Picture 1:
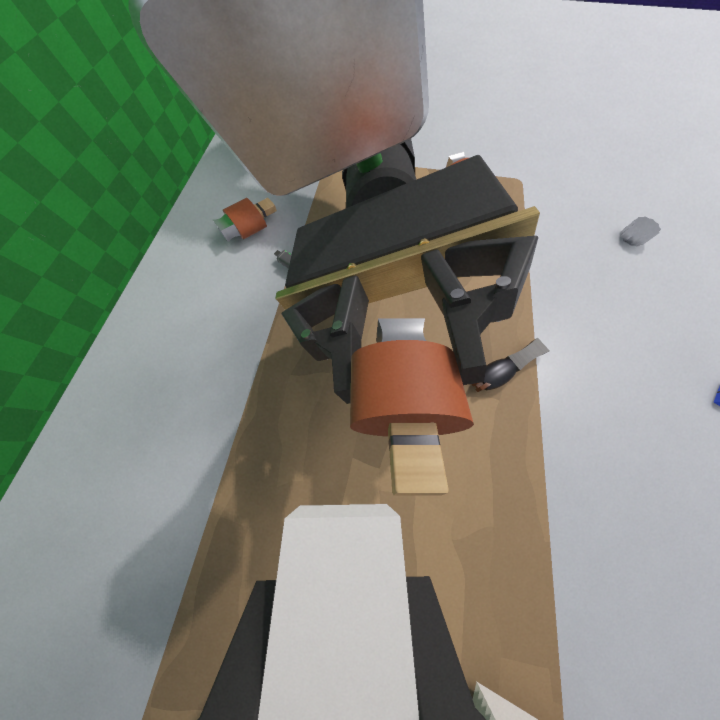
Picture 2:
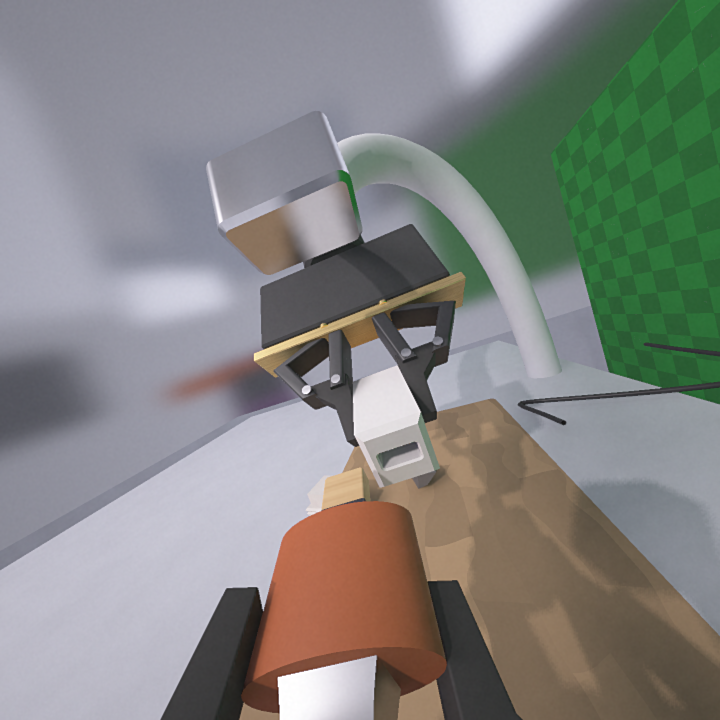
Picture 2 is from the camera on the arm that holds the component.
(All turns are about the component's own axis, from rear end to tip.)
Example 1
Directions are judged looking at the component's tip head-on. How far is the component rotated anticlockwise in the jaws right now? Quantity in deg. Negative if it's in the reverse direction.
-20.5
